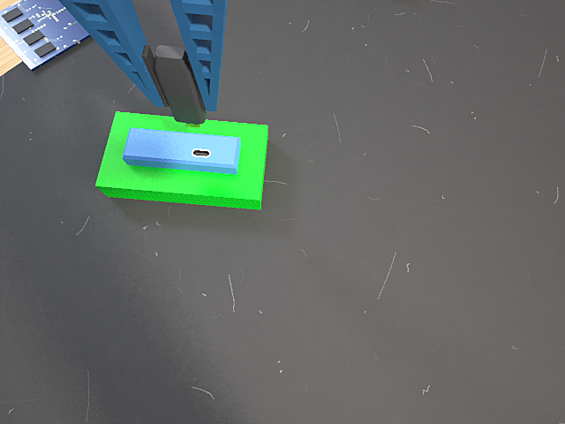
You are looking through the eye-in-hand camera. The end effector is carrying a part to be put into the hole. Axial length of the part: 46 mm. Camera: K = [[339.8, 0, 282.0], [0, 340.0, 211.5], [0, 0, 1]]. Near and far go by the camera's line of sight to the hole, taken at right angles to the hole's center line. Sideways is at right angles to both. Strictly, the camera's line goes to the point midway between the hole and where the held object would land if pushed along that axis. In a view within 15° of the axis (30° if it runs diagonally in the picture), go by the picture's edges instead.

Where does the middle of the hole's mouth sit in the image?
[201, 153]
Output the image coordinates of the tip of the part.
[193, 125]
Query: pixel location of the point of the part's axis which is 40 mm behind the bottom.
[174, 64]
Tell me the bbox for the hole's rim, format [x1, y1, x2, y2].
[193, 150, 209, 156]
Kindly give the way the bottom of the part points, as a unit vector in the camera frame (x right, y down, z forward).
[-0.07, 0.33, 0.94]
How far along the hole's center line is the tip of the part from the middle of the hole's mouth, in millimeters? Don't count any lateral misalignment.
25.6 mm
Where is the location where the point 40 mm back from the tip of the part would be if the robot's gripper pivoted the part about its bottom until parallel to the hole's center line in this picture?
[171, 64]
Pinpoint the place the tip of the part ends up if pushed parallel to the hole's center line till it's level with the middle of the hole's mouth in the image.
[202, 151]
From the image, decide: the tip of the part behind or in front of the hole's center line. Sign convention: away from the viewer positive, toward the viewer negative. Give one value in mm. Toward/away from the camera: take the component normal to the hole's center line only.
0.8
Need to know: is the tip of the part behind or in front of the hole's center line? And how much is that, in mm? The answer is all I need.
behind, 0.8 mm
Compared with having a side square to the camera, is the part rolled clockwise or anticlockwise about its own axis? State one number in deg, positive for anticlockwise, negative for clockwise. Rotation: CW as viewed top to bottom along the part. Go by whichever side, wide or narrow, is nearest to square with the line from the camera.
-24
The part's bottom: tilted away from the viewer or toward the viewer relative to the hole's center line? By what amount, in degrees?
0°
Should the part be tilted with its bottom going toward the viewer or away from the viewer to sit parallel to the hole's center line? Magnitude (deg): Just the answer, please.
0°
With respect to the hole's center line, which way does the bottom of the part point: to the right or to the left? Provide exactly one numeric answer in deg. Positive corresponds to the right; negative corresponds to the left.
-1
